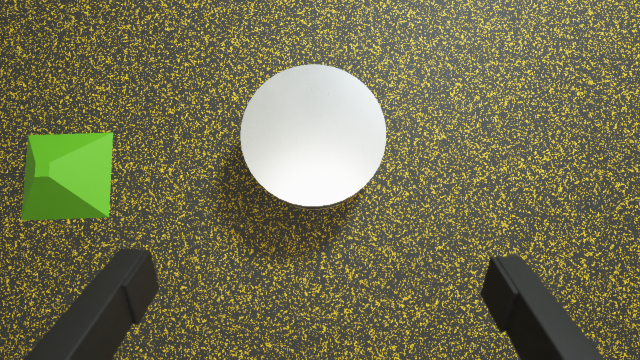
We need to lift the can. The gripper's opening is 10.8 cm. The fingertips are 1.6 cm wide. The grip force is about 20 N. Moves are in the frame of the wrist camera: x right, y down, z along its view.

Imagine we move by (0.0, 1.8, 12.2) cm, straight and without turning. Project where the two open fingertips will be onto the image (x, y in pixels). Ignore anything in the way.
(237, 252) and (402, 255)

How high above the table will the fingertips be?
-0.3 cm

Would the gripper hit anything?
Yes.

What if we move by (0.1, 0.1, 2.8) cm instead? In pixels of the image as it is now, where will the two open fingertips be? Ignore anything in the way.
(189, 254) and (457, 259)

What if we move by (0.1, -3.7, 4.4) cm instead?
(201, 162) and (443, 167)

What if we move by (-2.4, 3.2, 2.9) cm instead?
(128, 329) and (393, 335)

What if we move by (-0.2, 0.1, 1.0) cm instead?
(161, 264) and (465, 270)

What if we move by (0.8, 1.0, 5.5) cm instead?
(223, 262) and (451, 266)

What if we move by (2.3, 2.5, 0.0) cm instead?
(224, 345) and (554, 351)
